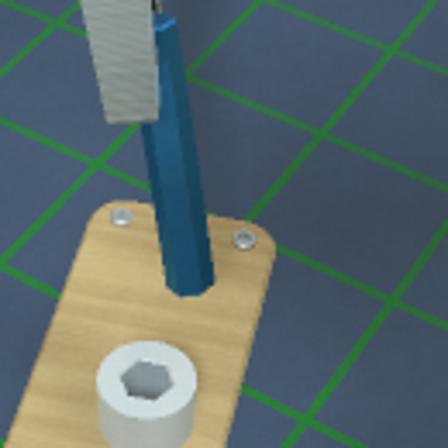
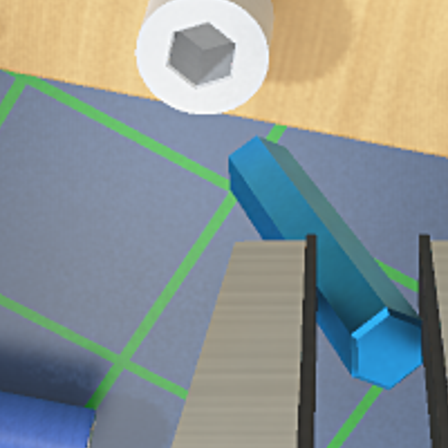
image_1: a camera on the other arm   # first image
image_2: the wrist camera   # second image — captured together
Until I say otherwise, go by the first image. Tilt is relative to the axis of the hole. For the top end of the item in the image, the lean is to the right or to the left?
left
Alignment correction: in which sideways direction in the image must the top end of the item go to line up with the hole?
Right
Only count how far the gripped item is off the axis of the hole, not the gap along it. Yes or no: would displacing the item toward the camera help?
Yes
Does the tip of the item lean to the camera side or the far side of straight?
It leans to the camera side, by 20°.
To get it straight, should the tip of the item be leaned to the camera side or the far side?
Lean it 20° to the far side.
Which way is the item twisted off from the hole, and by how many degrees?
Counterclockwise, 12°
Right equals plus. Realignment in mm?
-5.9 mm
